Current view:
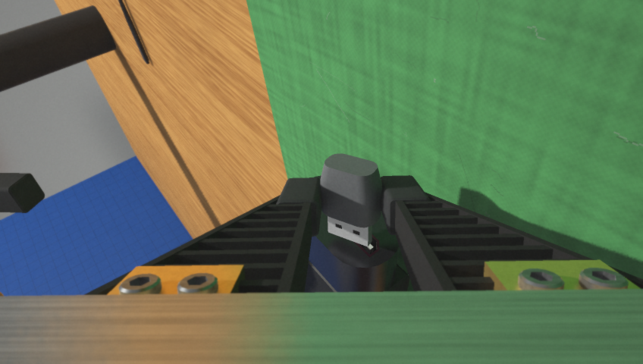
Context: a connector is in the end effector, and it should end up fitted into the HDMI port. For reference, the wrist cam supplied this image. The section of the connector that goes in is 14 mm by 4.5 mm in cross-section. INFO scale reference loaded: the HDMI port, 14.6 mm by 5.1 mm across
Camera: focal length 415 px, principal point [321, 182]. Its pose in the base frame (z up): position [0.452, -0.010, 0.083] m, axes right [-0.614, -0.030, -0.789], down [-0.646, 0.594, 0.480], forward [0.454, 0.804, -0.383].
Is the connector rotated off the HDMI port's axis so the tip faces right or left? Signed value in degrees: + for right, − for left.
+1

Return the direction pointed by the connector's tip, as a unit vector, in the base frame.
[-0.31, 0.94, 0.16]

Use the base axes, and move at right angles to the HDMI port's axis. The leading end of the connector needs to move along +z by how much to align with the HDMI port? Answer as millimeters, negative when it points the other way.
-4

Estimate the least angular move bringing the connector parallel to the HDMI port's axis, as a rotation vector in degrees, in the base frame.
[-9, -1, -11]

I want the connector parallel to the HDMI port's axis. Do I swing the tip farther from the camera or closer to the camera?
Farther

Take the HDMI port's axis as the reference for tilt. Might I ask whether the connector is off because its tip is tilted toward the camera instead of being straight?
Yes

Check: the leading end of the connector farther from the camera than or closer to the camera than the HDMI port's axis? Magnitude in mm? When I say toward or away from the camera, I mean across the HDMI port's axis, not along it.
Closer, 3 mm

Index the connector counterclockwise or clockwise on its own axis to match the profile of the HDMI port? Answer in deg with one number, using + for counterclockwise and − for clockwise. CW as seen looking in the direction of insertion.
-21

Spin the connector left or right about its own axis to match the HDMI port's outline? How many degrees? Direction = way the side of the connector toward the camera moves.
Left, 21°

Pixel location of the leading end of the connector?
[350, 235]

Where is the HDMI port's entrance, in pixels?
[360, 235]

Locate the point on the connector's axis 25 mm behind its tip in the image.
[350, 168]

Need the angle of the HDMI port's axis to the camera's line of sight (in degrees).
35°

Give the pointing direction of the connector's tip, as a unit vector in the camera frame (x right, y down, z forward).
[0.04, 0.83, 0.55]

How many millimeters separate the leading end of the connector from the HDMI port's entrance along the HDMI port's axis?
4 mm

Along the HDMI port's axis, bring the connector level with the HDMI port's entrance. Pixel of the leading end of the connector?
[350, 243]

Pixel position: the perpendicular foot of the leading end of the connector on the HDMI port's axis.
[360, 227]
